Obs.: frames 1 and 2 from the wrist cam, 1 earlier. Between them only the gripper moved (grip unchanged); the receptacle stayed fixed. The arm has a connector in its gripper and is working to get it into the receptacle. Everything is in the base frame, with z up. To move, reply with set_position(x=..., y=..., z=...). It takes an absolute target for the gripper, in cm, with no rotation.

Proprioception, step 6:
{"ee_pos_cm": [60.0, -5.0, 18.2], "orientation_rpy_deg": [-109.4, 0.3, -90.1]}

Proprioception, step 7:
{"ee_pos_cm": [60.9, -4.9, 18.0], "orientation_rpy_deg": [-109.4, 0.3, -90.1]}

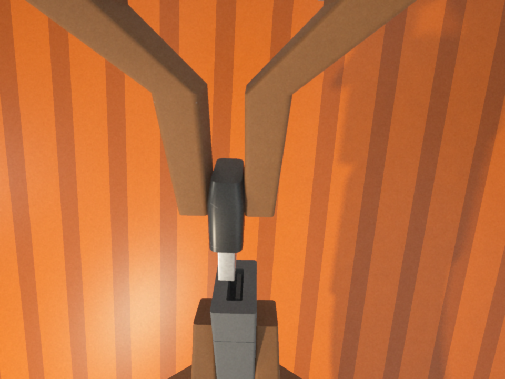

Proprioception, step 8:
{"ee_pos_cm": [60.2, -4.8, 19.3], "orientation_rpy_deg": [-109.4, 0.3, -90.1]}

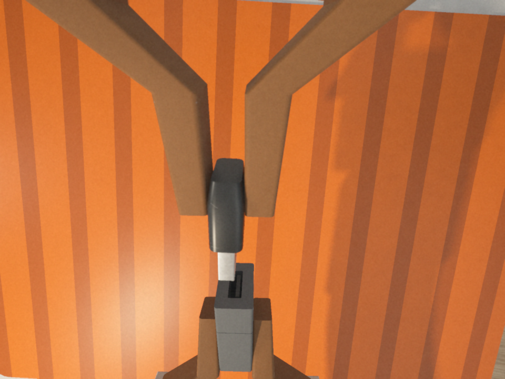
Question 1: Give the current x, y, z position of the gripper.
[60.2, -4.8, 19.3]
